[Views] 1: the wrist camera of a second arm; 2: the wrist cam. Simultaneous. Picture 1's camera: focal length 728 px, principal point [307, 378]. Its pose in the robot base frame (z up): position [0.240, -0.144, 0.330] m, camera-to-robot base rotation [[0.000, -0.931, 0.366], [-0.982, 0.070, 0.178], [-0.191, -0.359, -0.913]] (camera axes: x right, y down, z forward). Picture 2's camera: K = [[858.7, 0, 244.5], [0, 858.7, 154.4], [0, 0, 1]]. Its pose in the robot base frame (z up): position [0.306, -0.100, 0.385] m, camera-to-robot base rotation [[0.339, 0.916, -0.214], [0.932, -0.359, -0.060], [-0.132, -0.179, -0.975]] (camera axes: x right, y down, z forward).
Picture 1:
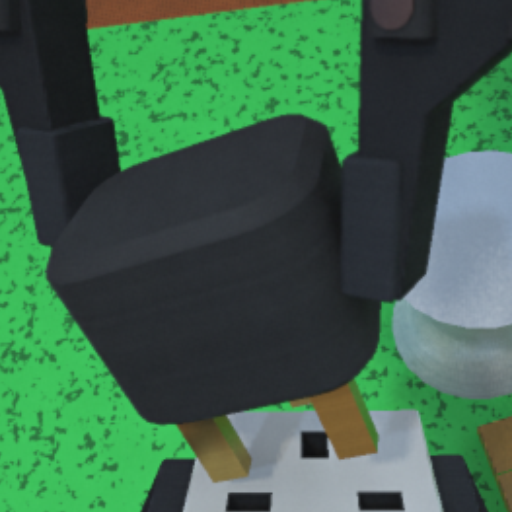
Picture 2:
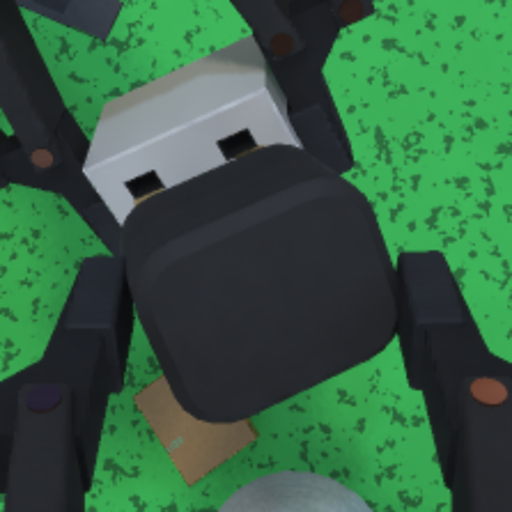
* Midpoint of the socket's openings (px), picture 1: [314, 468]
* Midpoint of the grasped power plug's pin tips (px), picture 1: [301, 421]
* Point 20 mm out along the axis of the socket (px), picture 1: [313, 369]
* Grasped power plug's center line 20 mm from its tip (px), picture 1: [256, 331]
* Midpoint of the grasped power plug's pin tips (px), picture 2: [218, 221]
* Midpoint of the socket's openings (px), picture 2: [211, 199]
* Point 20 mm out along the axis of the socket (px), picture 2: [207, 255]
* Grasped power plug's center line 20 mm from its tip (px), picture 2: [240, 253]
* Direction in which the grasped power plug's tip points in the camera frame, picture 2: [-0.22, -0.21, 0.95]
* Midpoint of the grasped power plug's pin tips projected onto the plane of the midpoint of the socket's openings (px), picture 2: [220, 195]
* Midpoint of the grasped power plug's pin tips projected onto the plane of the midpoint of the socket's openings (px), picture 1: [302, 468]
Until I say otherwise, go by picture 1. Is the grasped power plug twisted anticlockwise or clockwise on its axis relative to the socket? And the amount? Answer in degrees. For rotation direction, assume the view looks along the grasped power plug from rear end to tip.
8° clockwise
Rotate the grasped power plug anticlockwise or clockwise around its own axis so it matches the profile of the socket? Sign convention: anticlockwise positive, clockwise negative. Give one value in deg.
8
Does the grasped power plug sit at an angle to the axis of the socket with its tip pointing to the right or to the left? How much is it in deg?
20° right
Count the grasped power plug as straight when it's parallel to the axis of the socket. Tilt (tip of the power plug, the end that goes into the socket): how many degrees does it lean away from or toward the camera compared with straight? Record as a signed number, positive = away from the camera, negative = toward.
9°
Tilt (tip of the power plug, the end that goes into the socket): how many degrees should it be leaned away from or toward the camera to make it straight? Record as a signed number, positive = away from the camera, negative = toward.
-9°
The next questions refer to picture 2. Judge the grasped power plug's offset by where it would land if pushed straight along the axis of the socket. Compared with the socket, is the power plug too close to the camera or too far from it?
Too close
